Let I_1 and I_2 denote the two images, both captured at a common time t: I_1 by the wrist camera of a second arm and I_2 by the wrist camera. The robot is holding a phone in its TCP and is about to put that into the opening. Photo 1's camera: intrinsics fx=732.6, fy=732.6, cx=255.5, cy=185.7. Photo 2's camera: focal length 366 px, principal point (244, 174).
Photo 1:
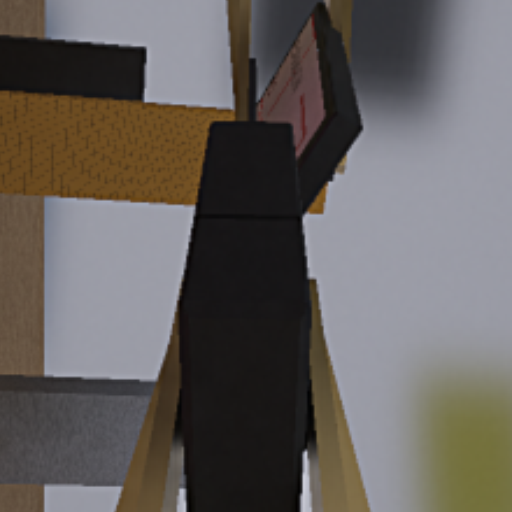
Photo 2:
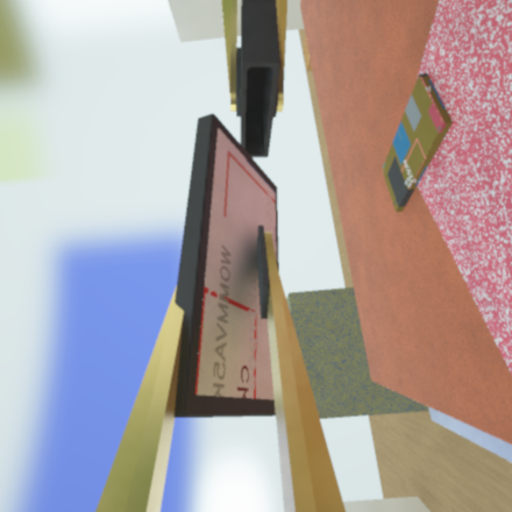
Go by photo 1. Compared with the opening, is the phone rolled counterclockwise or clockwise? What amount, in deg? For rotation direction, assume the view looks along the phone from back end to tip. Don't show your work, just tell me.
28 degrees counterclockwise
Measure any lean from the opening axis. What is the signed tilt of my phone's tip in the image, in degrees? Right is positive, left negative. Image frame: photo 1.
-2°
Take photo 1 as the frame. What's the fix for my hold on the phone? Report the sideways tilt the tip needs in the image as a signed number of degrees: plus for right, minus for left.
2°
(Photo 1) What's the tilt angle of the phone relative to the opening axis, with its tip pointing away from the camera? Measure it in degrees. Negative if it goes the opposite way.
2
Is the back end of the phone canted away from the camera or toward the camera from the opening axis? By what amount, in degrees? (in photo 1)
2 degrees toward
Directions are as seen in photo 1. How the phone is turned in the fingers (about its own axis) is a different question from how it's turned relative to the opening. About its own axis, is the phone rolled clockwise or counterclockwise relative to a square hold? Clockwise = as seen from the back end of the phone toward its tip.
Counterclockwise
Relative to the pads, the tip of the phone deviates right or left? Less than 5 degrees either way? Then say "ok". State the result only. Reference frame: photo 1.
ok
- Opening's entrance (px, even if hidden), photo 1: (249, 277)
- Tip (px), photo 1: (279, 224)
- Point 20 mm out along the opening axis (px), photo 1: (250, 231)
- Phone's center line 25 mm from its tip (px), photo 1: (280, 176)
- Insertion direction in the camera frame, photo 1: [-0.01, 0.44, -0.90]
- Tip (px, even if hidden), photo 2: (242, 156)
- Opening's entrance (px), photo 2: (256, 118)
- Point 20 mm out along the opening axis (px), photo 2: (257, 152)
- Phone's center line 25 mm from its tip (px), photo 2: (240, 205)
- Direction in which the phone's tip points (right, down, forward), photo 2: [0.03, -0.85, 0.53]
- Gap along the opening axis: 22.4 mm
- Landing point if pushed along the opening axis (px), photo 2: (242, 117)
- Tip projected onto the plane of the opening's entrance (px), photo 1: (282, 276)
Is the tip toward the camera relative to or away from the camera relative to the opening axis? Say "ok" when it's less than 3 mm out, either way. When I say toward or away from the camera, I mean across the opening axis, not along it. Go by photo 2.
ok
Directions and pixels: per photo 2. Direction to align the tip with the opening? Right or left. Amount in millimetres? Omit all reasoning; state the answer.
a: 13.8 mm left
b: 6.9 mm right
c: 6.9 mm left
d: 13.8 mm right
b
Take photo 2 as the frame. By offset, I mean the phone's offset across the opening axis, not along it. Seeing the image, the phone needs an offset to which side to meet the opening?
The right
